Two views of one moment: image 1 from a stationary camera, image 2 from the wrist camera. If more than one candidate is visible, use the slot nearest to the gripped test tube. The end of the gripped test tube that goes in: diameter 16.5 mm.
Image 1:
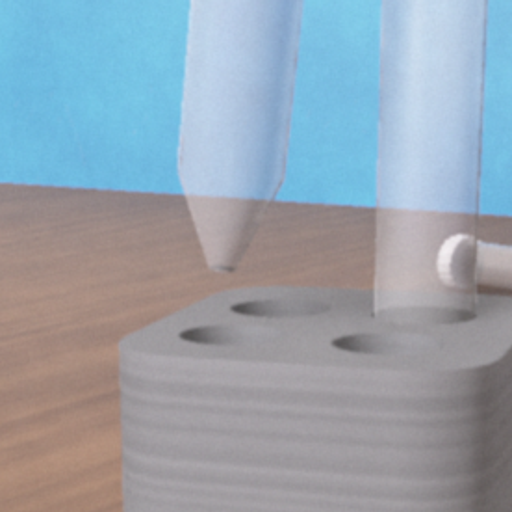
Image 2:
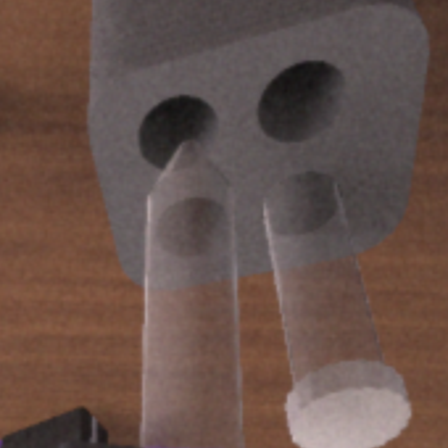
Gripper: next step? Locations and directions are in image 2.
Tilt the gripped test tube's back end 3° to the right and 7° nearer to the camera, pivoting on its tip. Shift the gripped test tube 2.1 mm to the left and 2.7 mm further from the camera. Then push it straight in.
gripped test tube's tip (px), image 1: [222, 269]
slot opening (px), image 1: [233, 334]
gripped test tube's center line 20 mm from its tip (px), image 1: [234, 140]
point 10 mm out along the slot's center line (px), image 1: [233, 270]
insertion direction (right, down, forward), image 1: [0.02, 0.95, 0.32]
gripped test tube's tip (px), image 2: [189, 148]
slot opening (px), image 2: [178, 134]
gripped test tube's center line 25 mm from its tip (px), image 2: [190, 241]
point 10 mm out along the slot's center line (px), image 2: [180, 162]
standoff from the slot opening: 9.8 mm
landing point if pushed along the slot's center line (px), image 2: [187, 121]
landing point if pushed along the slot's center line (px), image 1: [222, 331]
